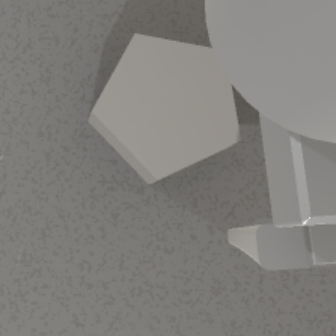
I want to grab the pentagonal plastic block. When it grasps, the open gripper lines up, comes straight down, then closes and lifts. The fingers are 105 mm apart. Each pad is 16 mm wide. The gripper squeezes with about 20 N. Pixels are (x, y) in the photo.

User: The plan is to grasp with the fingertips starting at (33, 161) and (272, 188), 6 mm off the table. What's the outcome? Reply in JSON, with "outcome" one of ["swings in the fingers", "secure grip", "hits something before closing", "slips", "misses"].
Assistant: {"outcome": "slips"}
